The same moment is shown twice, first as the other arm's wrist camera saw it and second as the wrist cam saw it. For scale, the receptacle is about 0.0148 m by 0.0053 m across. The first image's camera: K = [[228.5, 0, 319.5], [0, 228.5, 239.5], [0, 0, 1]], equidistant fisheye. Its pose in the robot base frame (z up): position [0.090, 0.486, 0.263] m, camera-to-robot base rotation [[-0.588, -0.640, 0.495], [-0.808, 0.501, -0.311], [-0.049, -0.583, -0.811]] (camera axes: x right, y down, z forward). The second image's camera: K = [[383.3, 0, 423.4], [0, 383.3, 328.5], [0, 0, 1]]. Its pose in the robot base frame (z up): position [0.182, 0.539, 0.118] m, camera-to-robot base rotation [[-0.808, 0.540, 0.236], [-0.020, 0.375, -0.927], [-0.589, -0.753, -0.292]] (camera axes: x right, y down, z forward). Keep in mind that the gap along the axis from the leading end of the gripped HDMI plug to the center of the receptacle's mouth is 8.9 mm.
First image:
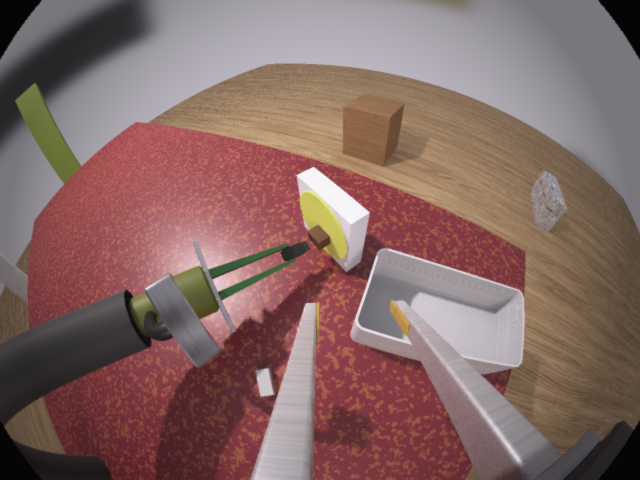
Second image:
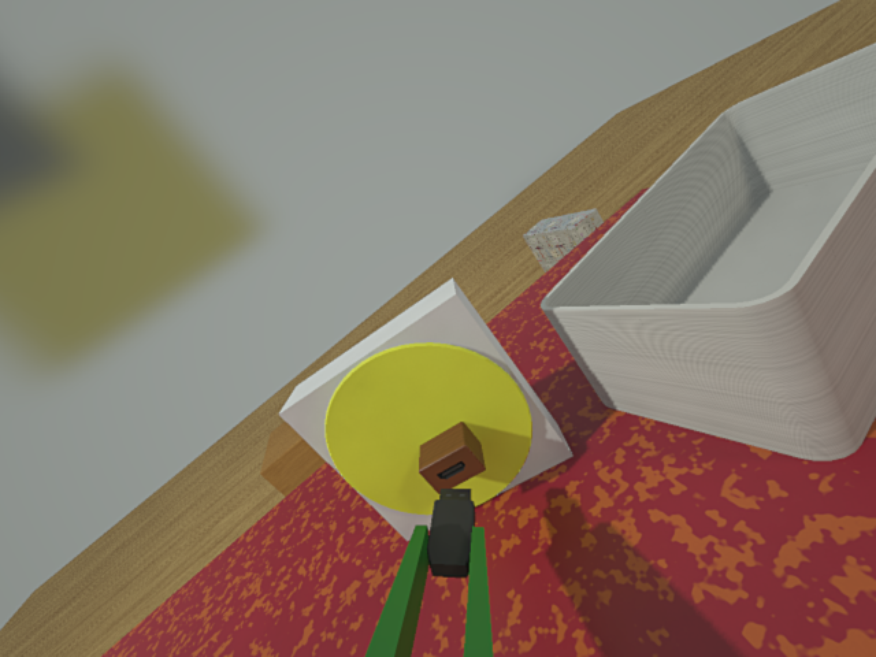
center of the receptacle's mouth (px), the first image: x=313, y=240
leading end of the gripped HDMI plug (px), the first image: x=307, y=245
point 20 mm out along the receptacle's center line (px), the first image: x=301, y=248
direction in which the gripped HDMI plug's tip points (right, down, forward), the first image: [0.85, -0.38, 0.36]
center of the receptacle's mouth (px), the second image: x=452, y=471
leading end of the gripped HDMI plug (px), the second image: x=456, y=492
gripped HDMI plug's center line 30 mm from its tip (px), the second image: x=451, y=548
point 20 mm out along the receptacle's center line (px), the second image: x=454, y=504
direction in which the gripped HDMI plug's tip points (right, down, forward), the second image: [0.15, -0.33, 0.93]
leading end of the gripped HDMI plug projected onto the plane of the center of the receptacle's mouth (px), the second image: x=455, y=478
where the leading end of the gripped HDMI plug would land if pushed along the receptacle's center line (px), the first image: x=313, y=242
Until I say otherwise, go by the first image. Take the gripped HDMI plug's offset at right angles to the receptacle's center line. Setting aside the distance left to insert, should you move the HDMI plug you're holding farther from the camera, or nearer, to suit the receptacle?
Nearer
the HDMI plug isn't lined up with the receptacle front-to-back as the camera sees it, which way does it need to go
forward, toward the camera
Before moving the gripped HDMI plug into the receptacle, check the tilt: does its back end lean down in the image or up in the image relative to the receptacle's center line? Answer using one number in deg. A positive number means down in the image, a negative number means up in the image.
-7
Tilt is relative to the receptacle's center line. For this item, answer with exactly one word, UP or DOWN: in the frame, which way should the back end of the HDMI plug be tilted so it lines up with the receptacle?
DOWN
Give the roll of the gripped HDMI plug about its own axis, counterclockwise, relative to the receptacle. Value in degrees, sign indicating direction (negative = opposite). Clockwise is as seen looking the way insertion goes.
-29
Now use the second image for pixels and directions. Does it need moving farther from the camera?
No.
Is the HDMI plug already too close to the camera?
No
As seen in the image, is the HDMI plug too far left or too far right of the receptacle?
Too far right
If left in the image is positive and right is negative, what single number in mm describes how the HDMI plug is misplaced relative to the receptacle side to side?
-1.3 mm
